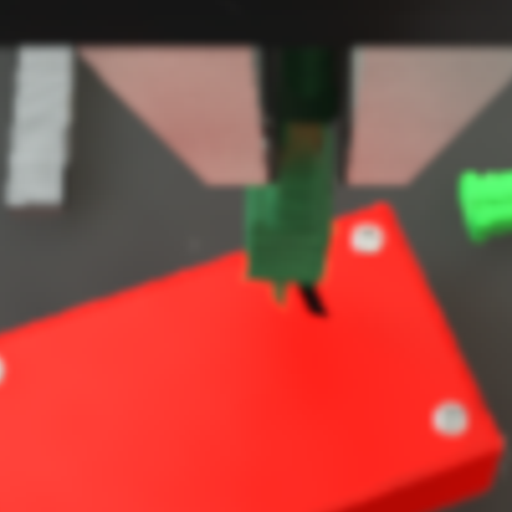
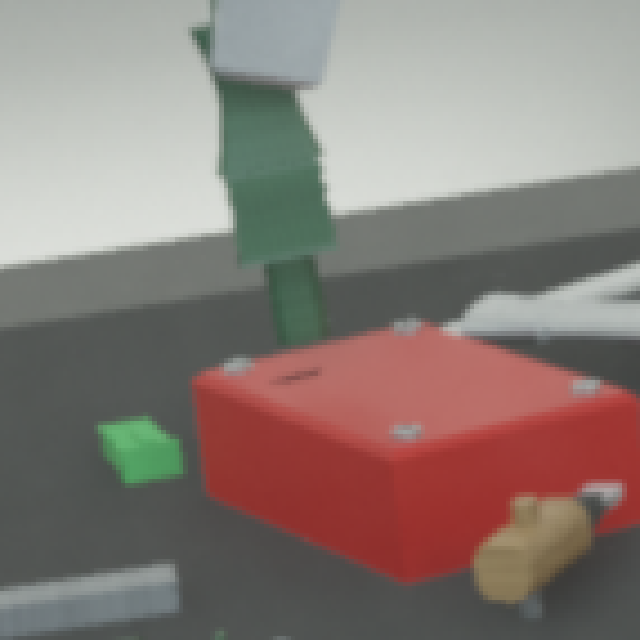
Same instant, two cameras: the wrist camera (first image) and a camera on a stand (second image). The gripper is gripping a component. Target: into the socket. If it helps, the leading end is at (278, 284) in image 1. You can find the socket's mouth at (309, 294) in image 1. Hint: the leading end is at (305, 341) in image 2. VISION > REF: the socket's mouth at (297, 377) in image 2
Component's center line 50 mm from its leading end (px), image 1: (307, 63)
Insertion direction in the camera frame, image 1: [0.00, 0.55, 0.84]
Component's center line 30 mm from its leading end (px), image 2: (267, 147)
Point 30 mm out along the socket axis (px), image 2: (273, 185)
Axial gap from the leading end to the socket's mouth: 6.5 mm
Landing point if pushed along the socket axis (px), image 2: (310, 382)
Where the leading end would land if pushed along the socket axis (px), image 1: (279, 304)
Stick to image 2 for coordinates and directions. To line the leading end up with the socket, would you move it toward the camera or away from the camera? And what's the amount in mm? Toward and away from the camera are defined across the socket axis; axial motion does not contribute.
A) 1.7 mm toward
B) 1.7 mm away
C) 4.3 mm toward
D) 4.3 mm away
D
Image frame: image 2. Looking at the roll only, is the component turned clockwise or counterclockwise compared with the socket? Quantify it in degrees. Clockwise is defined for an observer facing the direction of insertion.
Clockwise, 21.1 degrees
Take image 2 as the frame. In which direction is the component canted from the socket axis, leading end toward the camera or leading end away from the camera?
Toward
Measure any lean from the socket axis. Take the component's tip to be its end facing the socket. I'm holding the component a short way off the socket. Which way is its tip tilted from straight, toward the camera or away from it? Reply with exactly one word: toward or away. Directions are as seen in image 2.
toward
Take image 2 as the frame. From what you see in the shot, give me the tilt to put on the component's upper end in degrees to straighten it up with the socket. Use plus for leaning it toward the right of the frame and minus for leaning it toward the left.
3.8°
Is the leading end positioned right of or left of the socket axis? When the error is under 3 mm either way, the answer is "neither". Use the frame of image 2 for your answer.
neither
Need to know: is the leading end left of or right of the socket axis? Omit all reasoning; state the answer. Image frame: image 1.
Left
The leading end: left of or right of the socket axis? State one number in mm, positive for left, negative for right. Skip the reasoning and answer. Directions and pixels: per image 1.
4.4
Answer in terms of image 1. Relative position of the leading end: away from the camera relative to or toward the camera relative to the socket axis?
Toward
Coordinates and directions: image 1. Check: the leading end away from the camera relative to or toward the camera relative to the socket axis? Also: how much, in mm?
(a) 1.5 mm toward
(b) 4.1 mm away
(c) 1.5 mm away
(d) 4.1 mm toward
a
